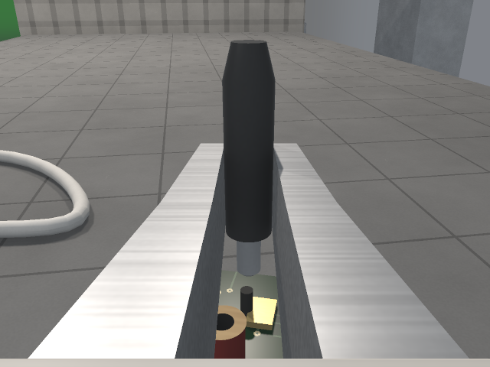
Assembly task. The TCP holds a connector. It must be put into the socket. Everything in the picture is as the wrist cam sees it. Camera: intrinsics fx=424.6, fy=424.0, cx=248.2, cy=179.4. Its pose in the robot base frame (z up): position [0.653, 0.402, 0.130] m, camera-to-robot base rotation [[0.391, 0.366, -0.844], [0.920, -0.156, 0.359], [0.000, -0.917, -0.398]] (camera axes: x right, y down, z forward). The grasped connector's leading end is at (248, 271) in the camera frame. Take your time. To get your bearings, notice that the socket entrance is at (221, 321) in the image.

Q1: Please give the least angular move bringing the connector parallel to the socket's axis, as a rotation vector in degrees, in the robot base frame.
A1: [0, 0, 0]

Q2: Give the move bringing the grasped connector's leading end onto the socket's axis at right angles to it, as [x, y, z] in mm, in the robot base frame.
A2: [2.0, -7.6, 0.0]

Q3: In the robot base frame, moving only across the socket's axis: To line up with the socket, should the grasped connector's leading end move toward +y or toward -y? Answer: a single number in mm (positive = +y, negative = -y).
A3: -7.6

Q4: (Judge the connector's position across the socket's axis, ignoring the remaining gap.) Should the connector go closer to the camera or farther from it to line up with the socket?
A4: Closer

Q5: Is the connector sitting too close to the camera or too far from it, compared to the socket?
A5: Too far

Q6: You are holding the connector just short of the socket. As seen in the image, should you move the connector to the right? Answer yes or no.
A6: No

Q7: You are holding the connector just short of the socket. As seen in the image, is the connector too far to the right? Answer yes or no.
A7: Yes

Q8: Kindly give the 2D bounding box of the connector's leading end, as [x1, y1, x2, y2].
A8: [240, 266, 256, 276]

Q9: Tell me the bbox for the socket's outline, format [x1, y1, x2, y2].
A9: [209, 313, 234, 330]

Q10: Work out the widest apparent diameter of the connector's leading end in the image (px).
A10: 16

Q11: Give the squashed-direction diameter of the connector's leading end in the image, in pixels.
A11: 10

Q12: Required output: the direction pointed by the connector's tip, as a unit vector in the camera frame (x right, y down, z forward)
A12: [0.00, 0.92, 0.40]

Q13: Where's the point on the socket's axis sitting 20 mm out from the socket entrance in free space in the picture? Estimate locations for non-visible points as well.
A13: (219, 248)

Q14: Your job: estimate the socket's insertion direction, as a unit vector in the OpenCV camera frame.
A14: [0.00, 0.92, 0.40]

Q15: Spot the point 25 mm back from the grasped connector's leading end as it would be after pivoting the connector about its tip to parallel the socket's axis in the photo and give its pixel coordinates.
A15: (248, 172)

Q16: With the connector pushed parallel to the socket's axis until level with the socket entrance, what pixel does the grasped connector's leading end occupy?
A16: (248, 308)
